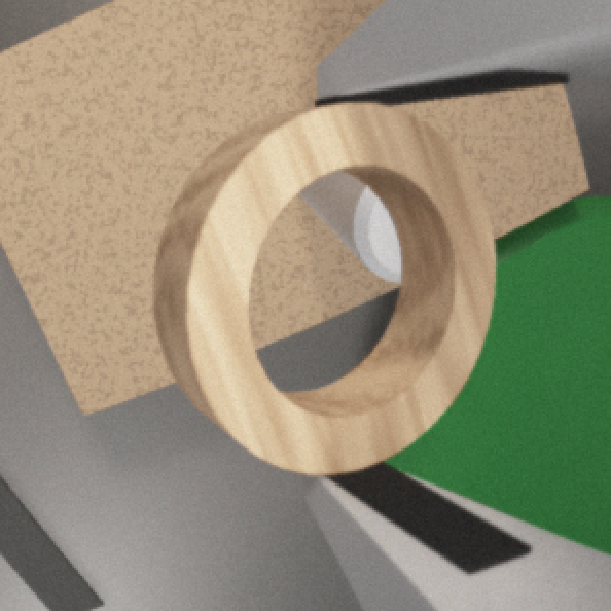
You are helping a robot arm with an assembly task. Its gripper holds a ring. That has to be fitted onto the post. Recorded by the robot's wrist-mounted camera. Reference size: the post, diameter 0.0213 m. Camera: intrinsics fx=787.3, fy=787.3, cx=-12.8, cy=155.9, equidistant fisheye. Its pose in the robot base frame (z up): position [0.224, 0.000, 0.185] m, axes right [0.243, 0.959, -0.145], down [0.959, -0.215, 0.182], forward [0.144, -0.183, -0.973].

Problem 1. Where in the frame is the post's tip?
(417, 224)
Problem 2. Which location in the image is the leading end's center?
(310, 280)
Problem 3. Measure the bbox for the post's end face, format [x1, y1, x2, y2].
[369, 171, 464, 275]
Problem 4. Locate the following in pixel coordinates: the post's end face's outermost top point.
(423, 171)
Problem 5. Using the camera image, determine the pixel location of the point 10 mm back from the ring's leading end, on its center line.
(354, 292)
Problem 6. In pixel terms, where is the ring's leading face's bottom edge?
(303, 441)
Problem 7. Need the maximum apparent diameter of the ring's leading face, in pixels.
337 px
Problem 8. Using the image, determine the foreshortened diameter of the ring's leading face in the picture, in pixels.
281 px
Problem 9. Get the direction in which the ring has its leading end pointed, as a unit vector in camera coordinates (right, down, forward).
[-0.11, 0.01, 0.99]
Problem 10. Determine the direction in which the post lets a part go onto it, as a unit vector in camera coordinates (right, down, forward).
[0.14, -0.18, 0.97]
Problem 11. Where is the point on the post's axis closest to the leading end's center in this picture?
(490, 279)
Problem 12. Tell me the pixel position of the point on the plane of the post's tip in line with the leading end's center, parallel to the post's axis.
(268, 222)
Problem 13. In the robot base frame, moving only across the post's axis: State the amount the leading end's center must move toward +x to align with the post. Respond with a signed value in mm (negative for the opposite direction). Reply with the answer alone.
6.2
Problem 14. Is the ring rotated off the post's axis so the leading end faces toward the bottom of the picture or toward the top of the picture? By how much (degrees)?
down, 11°
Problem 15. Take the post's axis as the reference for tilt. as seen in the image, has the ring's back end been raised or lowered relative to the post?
it's been raised.
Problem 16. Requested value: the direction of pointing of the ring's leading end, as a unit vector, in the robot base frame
[0.13, -0.29, -0.95]
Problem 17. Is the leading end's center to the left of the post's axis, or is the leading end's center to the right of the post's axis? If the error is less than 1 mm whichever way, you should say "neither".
left
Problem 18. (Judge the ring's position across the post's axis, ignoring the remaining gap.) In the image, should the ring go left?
No
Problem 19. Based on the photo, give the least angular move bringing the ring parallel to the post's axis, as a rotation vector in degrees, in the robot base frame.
[17, 8, 0]
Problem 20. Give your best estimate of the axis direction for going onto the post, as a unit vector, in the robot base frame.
[0.00, 0.00, -1.00]
